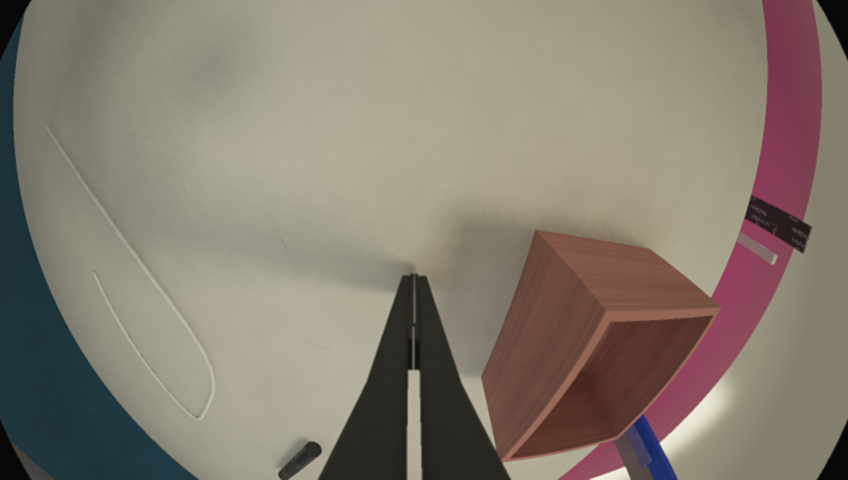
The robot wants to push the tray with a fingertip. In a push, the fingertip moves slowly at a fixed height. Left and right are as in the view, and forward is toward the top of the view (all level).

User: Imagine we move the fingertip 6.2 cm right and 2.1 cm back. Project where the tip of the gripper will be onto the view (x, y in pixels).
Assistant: (536, 317)

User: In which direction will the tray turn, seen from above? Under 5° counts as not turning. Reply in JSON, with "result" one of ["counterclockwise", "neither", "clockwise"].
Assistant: {"result": "neither"}
